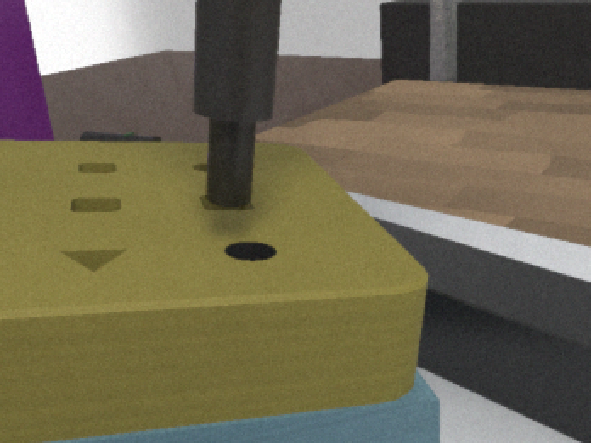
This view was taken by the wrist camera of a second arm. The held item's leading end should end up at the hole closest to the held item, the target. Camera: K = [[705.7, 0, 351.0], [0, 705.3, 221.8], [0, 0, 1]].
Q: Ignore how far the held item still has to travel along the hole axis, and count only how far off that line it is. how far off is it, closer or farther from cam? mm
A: farther, 5 mm
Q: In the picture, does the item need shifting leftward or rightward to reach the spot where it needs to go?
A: It needs shifting rightward.
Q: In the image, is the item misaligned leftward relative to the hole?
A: Yes
